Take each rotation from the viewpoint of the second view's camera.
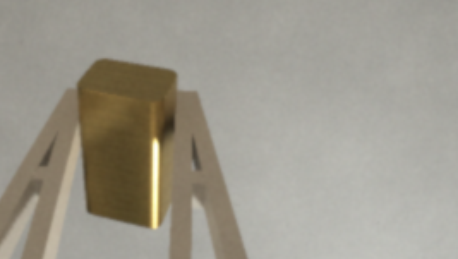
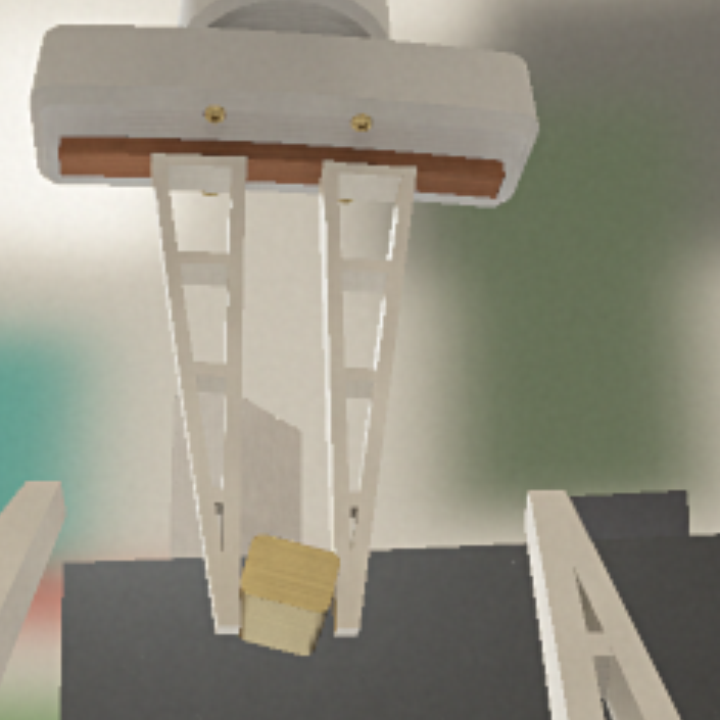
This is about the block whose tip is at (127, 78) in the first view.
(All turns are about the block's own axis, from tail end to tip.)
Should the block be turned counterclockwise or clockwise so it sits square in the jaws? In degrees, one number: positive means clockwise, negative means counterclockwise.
-14.7

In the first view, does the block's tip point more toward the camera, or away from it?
toward

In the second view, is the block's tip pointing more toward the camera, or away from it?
toward
